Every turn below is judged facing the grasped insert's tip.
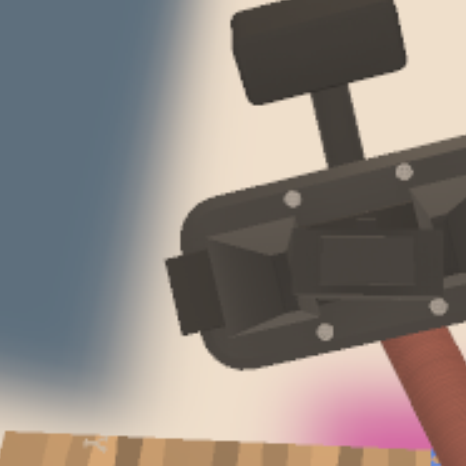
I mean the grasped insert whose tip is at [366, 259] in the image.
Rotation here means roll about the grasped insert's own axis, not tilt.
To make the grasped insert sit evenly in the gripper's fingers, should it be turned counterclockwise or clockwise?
counterclockwise
